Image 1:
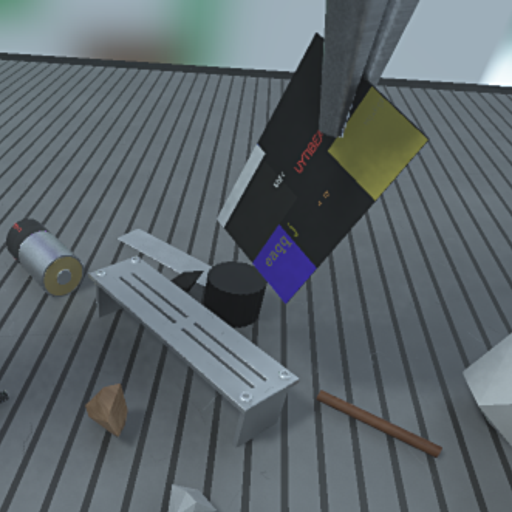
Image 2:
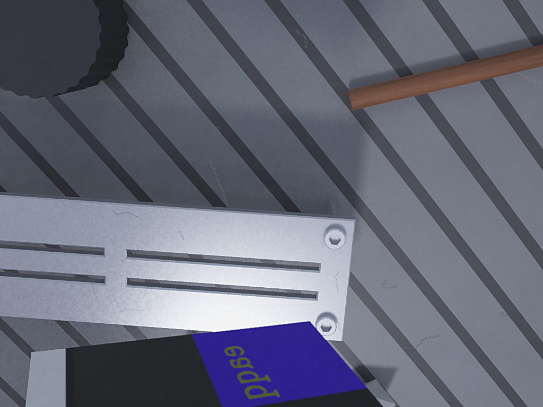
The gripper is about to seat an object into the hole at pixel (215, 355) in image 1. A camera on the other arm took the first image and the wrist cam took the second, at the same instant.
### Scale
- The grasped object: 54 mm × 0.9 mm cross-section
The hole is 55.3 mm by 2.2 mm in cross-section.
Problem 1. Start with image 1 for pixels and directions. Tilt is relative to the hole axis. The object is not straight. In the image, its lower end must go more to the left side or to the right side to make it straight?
right
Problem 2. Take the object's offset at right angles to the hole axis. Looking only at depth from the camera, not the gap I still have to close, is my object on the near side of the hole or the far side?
It's on the far side.
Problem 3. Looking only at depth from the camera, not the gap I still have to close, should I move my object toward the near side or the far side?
Toward the near side.
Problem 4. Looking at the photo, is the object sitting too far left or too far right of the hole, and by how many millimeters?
Too far right, 7.5 mm
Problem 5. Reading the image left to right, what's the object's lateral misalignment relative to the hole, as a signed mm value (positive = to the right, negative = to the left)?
+7.5 mm
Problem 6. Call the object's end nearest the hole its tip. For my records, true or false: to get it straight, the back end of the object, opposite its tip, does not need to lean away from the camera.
False
